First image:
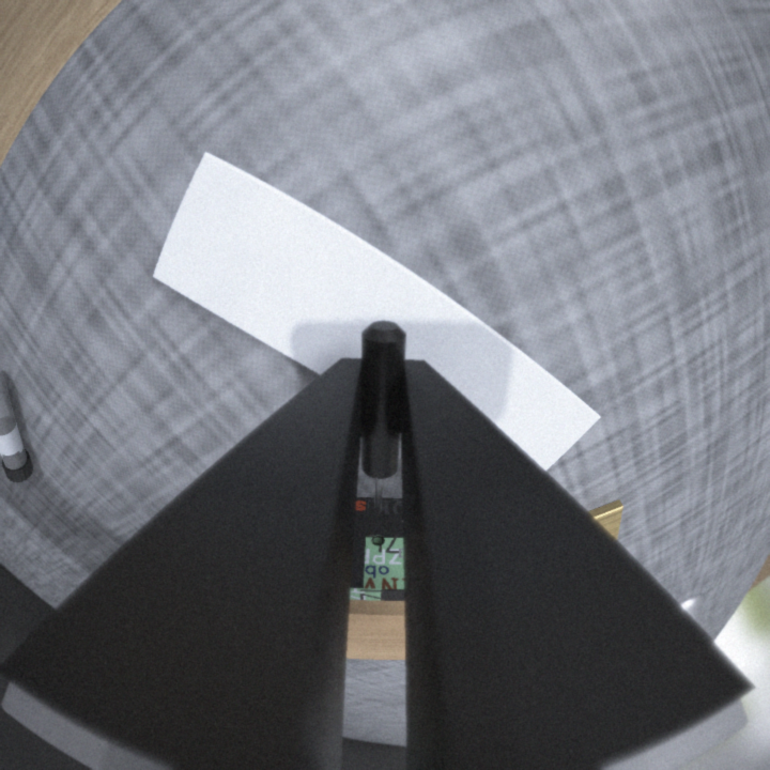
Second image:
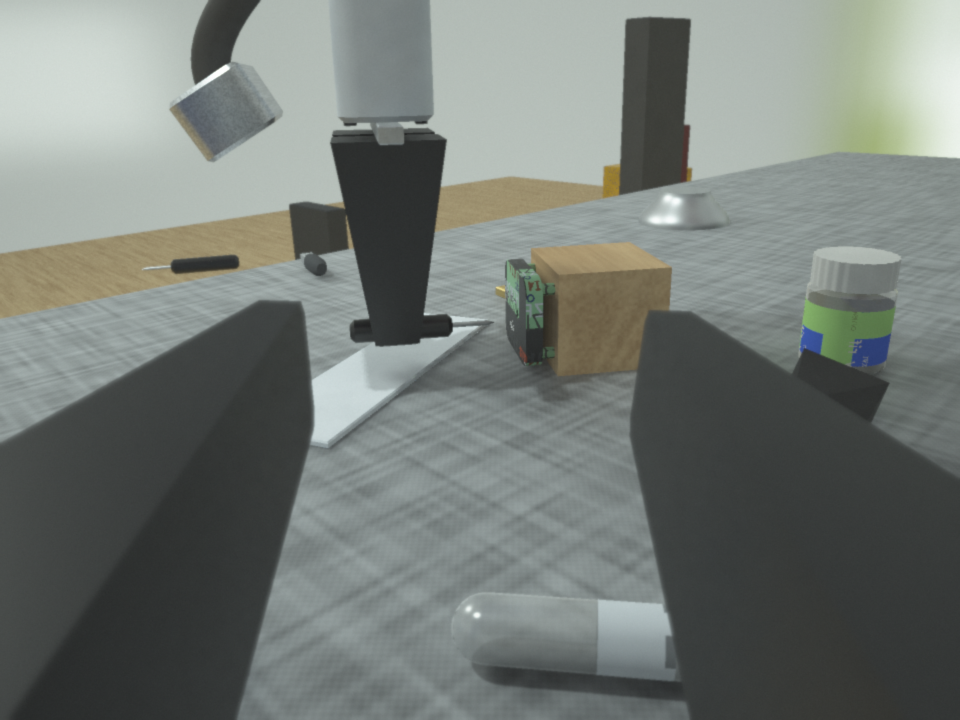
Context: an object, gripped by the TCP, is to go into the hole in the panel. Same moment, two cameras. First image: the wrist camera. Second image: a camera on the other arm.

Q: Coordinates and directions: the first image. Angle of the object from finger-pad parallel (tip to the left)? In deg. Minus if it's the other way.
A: 0
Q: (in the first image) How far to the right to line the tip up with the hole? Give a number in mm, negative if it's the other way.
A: 0
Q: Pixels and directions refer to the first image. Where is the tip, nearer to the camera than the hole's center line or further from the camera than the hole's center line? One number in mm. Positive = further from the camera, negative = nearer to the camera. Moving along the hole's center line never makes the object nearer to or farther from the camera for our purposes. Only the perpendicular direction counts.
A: +3
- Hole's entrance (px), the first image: (378, 540)
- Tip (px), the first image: (378, 513)
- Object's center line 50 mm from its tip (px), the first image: (382, 373)
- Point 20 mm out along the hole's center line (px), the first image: (379, 500)
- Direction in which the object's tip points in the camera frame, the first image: [-0.03, 0.87, 0.50]
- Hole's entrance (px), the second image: (517, 313)
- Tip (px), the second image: (494, 322)
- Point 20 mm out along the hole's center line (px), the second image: (471, 316)
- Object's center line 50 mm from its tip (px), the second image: (378, 329)
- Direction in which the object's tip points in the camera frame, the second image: [0.99, -0.07, 0.14]
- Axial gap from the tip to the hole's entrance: 10 mm
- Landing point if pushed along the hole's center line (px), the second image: (517, 320)
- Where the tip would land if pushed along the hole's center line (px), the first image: (377, 532)
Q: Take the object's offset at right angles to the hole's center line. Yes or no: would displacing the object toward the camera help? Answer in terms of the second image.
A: Yes
